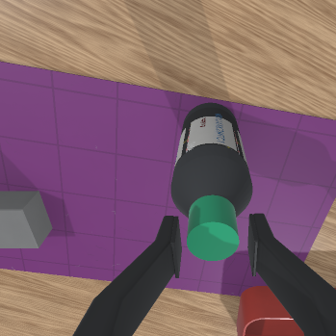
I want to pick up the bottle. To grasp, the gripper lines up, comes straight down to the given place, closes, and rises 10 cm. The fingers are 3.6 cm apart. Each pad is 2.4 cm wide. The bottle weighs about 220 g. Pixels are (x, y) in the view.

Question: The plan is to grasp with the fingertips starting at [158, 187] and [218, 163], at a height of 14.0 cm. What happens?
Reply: The fingers miss it, and close on air.
